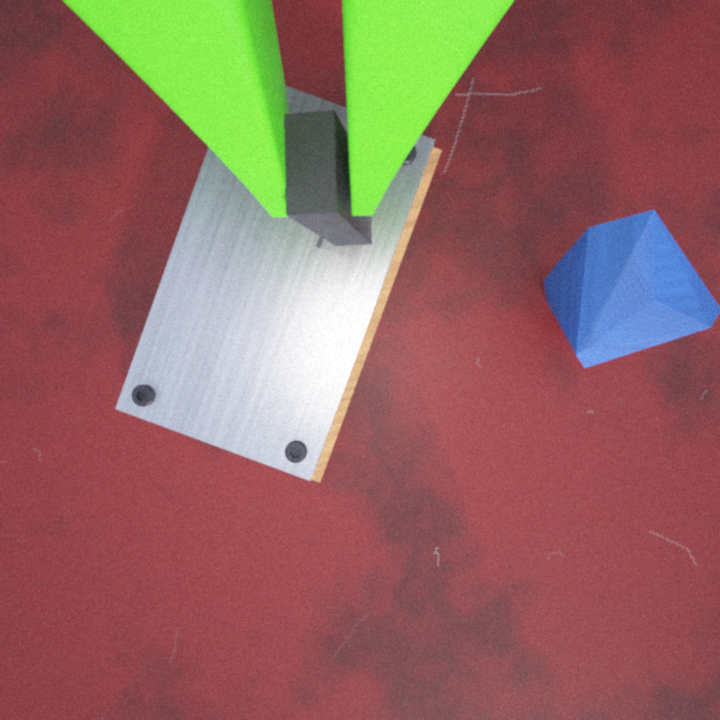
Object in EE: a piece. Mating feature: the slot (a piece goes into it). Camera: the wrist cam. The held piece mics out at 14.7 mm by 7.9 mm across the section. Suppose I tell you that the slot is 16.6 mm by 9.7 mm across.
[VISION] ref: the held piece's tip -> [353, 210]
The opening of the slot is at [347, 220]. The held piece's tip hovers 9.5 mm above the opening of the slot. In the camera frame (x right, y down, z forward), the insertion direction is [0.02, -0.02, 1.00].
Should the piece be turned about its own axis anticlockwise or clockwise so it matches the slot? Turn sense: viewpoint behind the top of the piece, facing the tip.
clockwise
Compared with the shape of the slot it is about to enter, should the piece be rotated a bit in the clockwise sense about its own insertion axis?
Yes
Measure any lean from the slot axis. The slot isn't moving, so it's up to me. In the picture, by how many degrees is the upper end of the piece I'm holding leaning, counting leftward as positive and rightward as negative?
8°
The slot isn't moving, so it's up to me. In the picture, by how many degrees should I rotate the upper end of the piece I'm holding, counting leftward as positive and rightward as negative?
-8°
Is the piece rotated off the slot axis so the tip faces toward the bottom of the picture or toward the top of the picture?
up
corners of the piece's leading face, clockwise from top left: [334, 177], [370, 174], [371, 244], [336, 246]
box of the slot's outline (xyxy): [315, 179, 379, 260]
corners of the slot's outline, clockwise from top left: [339, 179], [379, 194], [354, 260], [315, 246]
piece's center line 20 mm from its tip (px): [333, 189]
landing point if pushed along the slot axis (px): [354, 221]
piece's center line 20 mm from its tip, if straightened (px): [349, 181]
